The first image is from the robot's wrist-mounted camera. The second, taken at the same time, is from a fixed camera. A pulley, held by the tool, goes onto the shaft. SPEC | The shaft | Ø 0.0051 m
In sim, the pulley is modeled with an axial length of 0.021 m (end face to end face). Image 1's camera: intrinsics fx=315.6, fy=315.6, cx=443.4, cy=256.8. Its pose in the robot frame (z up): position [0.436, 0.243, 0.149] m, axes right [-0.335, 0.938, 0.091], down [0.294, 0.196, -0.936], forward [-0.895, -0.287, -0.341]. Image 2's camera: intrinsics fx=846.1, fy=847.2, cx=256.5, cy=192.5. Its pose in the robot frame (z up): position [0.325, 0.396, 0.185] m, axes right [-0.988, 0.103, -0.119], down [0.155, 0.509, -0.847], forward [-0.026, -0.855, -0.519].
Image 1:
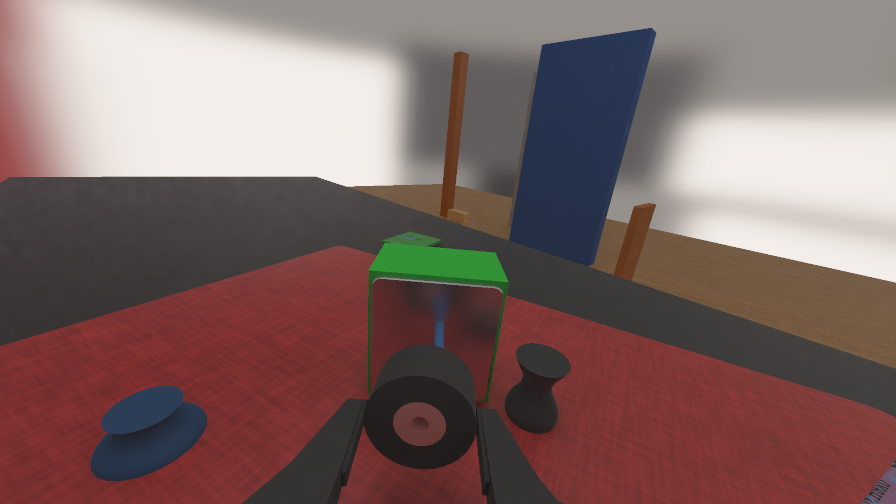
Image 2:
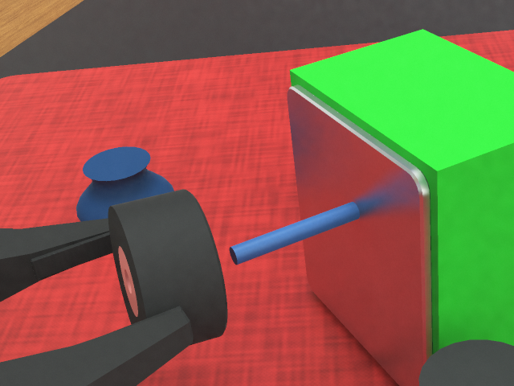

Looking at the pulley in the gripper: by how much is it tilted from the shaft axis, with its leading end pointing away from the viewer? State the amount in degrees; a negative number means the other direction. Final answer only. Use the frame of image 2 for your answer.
-1
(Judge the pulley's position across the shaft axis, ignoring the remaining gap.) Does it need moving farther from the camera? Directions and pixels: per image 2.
No.
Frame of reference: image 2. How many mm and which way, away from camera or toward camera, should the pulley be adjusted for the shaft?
4.8 mm toward the camera.
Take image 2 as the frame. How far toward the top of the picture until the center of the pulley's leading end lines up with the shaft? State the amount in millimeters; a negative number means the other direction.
-1.3
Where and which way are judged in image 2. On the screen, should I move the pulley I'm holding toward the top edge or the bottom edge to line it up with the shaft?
bottom
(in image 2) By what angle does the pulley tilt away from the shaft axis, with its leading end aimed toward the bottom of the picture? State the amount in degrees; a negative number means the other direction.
6
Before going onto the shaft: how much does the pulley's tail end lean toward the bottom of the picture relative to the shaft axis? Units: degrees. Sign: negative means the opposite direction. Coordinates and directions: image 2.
-6
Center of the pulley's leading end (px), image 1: (426, 386)
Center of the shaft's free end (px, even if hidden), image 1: (438, 372)
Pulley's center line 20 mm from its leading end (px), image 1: (419, 423)
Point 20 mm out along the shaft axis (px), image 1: (437, 407)
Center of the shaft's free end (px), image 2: (233, 255)
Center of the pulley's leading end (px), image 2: (203, 262)
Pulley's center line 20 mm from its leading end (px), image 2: (130, 280)
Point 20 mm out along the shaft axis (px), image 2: (163, 282)
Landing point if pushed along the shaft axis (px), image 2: (227, 252)
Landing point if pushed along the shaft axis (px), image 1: (427, 374)
